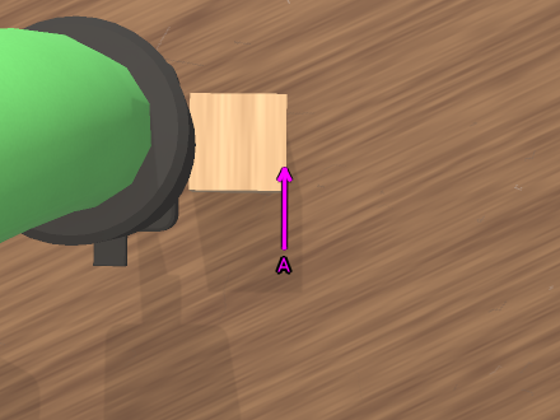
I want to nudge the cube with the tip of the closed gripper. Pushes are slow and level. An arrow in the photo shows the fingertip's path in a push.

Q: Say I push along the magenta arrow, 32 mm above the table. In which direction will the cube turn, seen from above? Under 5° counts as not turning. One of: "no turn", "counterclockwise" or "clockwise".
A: counterclockwise

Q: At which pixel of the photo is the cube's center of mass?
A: (237, 145)

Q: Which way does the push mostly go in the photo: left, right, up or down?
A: up
